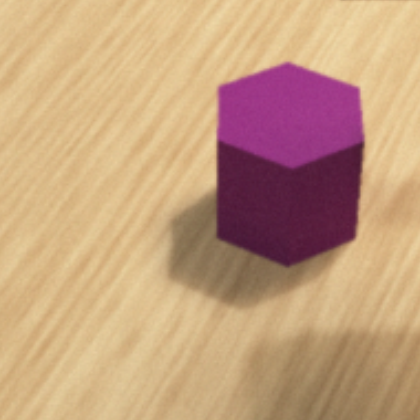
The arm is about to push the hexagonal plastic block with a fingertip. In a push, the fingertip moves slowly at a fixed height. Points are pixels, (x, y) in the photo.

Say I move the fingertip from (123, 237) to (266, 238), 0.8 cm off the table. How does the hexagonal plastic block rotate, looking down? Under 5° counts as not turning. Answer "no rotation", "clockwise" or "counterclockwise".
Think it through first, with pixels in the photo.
In the photo, it goes mostly right.
The center of mass is at (287, 163). Projected to the push's height, it's at (286, 192).
The push's line passes below the center of mass.
Pushing right, below the center of mass, turns it counterclockwise.
Answer: counterclockwise
